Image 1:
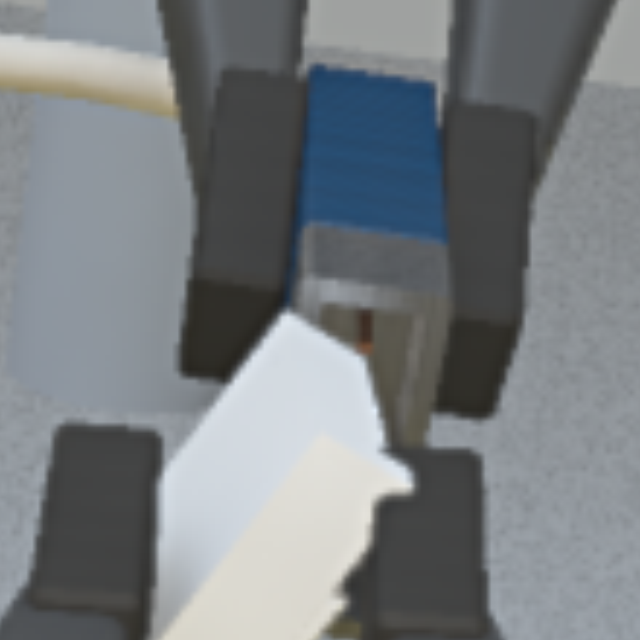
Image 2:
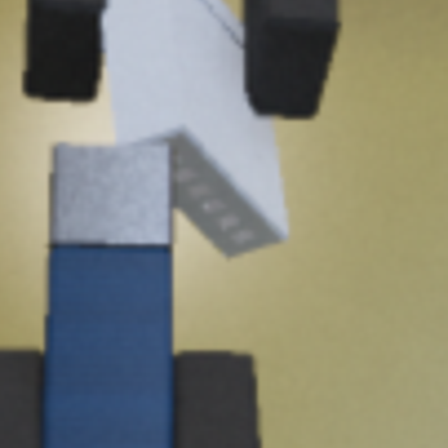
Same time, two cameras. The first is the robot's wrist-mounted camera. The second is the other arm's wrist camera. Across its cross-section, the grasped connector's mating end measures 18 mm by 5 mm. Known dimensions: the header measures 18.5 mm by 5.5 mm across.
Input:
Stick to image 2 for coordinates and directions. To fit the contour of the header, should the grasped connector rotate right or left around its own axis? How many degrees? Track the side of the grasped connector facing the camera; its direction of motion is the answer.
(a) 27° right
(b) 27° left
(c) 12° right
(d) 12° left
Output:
a
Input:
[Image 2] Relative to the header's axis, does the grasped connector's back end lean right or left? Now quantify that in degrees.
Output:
left, 6°
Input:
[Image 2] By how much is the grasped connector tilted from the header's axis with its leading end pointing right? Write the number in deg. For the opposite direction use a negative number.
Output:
6
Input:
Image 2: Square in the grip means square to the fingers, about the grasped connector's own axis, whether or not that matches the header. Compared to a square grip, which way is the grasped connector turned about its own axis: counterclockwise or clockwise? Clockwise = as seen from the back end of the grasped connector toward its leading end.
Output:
clockwise
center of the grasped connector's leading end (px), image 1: (225, 461)
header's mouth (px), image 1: (346, 465)
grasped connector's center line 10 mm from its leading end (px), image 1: (240, 551)
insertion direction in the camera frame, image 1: [0.04, -0.42, 0.91]
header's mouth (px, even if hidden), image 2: (111, 225)
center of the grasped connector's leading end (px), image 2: (206, 198)
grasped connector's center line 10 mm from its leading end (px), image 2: (190, 77)
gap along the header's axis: 2.1 mm
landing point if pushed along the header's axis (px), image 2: (206, 225)
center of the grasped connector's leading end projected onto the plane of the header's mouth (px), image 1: (226, 444)
